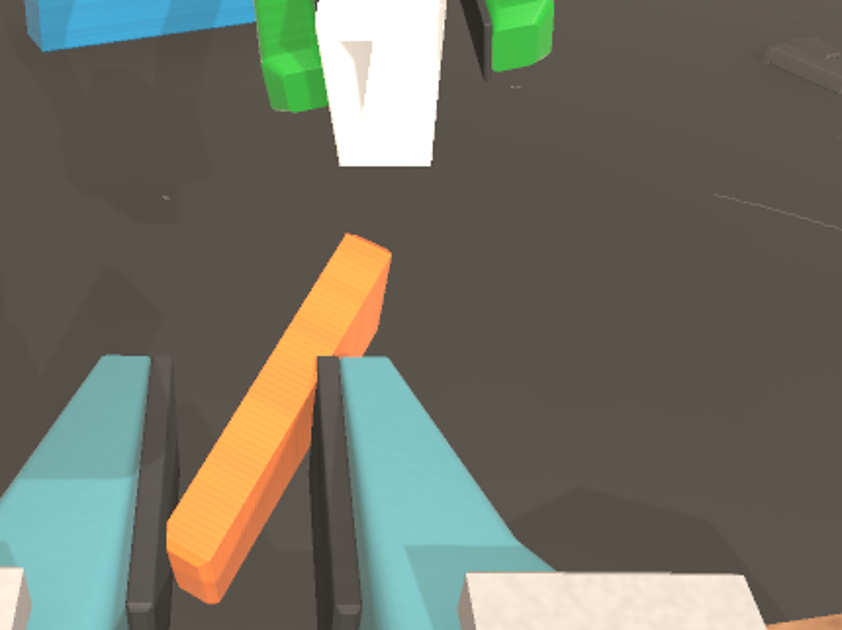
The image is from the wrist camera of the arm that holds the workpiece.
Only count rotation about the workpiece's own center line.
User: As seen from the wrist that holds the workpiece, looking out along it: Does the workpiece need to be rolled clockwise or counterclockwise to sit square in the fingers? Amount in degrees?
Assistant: clockwise, 2°

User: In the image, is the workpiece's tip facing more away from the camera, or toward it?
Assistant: away
